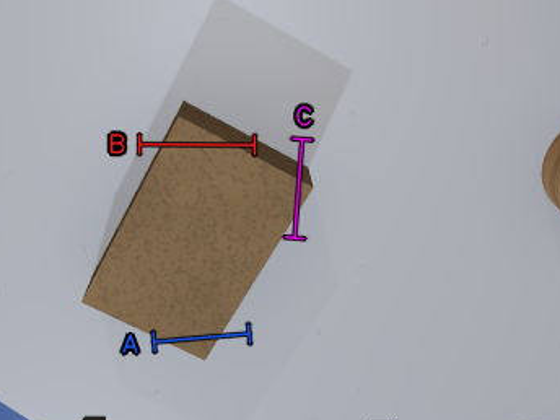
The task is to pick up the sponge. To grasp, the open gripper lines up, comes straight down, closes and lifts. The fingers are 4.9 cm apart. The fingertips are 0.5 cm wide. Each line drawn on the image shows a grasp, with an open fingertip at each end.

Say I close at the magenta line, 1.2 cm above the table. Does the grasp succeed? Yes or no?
No
